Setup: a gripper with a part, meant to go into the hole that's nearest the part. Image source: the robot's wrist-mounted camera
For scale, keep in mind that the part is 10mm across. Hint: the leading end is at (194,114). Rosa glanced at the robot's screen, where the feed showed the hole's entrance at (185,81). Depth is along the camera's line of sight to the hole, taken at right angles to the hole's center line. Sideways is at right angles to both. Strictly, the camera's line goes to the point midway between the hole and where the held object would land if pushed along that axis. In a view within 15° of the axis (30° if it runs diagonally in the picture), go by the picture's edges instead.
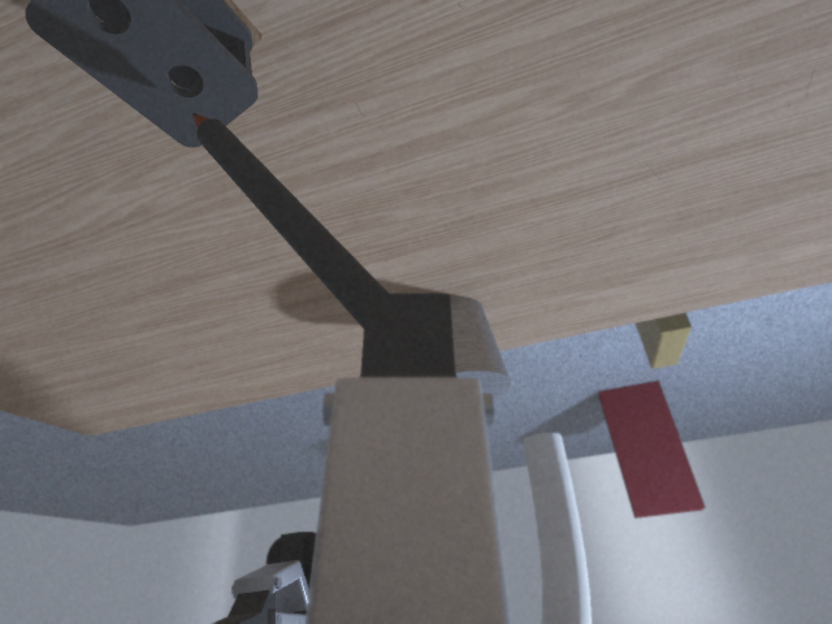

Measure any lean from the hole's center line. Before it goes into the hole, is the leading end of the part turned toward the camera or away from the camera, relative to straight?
away
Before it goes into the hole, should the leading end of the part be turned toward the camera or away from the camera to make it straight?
toward
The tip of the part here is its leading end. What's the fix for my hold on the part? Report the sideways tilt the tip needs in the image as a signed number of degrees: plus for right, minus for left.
21°
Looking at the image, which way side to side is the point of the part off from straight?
Left
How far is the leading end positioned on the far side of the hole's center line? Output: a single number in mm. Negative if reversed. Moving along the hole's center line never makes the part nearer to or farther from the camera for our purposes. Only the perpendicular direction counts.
6.0
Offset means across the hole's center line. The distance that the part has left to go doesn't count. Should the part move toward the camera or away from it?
toward
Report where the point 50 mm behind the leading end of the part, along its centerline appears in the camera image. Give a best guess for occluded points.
(258,183)
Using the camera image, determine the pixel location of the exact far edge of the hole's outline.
(185,97)
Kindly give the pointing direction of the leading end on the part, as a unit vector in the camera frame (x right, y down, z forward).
[-0.60, -0.61, 0.51]
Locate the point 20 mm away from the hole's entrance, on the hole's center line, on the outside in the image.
(183,114)
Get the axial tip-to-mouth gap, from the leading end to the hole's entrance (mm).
9.3 mm
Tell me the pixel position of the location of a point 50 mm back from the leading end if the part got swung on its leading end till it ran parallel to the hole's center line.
(190,211)
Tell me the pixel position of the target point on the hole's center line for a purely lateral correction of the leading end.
(184,96)
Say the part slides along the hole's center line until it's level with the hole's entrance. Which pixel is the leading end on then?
(194,99)
